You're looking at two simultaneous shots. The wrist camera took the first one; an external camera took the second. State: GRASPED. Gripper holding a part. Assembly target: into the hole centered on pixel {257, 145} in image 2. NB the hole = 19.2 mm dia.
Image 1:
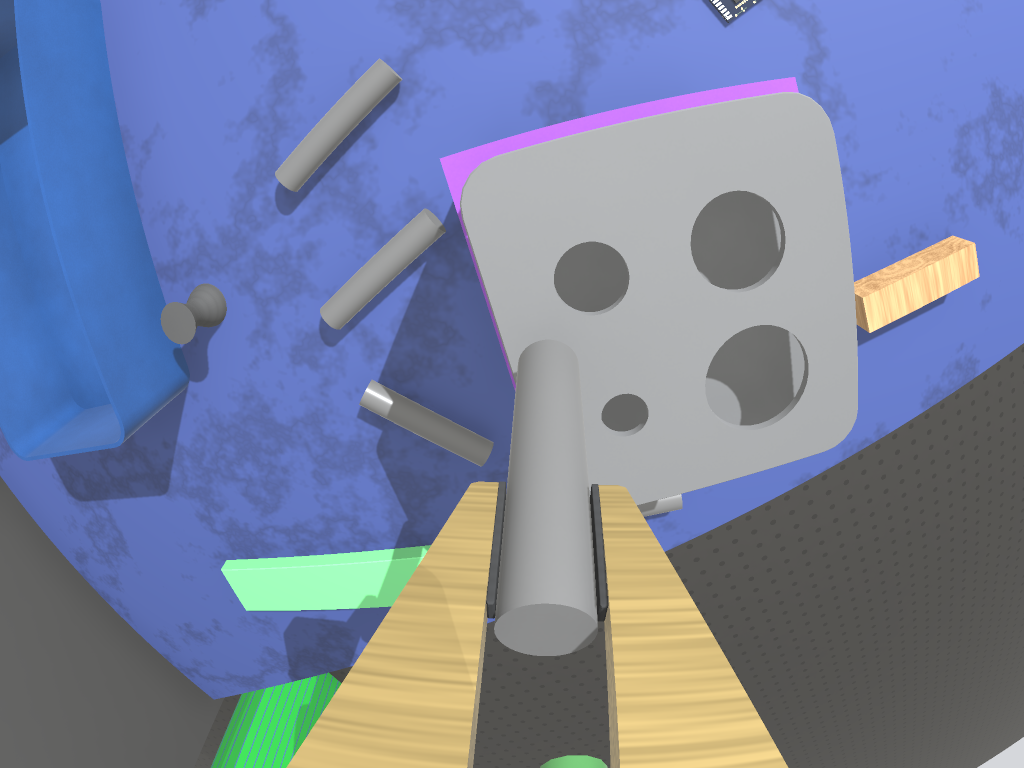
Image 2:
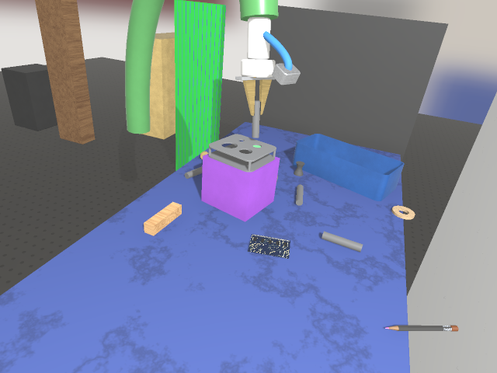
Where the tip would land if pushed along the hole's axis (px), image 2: (254, 141)
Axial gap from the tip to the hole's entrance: 1.0 cm
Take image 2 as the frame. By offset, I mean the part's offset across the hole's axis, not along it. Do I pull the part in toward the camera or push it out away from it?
Pull it in toward the camera, 22 mm.
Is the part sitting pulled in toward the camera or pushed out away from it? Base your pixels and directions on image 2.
Pushed out away from the camera, 22 mm.
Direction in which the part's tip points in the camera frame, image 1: [0.05, -0.54, 0.84]
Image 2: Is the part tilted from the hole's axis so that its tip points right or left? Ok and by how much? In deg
Right, 4.7 deg
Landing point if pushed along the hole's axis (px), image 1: (547, 352)
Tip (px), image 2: (255, 137)
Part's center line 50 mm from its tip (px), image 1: (547, 515)
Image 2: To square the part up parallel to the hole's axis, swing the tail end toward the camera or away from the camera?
Toward
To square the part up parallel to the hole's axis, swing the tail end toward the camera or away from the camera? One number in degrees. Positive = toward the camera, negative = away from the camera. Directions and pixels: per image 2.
7.8
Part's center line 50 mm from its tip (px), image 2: (256, 112)
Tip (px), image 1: (548, 366)
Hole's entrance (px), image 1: (591, 279)
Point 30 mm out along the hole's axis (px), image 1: (608, 313)
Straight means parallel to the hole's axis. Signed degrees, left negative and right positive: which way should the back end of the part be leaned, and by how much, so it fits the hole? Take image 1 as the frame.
+3.9°
